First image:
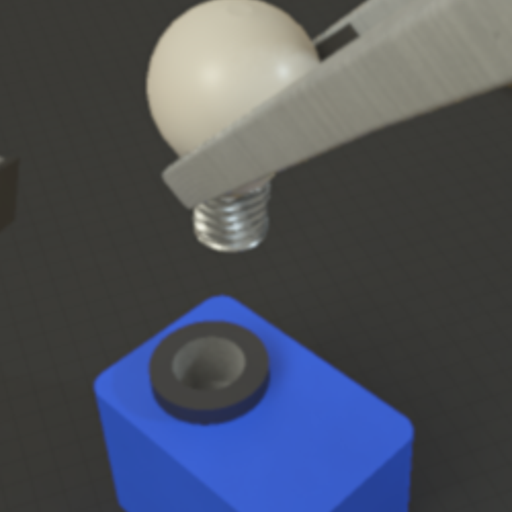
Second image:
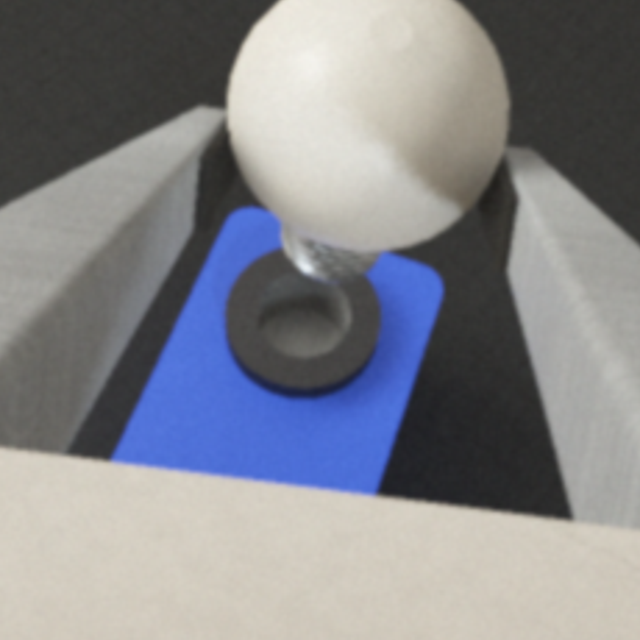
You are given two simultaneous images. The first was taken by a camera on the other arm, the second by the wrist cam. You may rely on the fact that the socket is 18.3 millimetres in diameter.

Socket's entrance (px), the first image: (208, 363)
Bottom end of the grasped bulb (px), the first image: (230, 229)
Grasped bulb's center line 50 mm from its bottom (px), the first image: (237, 37)
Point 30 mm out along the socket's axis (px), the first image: (199, 276)
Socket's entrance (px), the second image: (303, 313)
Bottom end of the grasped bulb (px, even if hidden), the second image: (333, 236)
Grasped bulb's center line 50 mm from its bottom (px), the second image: (382, 61)
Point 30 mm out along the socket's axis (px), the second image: (311, 238)
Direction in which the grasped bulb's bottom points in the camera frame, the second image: [-0.14, 0.47, 0.87]
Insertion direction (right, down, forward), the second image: [-0.09, 0.54, 0.84]
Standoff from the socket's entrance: 45 mm
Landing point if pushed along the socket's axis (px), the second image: (317, 351)
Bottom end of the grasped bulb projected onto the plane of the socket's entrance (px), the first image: (241, 364)

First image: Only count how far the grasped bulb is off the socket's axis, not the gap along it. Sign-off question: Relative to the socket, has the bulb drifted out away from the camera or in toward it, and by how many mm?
In toward the camera, 2 mm

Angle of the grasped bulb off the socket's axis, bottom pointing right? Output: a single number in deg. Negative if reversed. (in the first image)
-5

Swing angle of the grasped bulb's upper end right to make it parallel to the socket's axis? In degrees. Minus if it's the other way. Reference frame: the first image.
-5
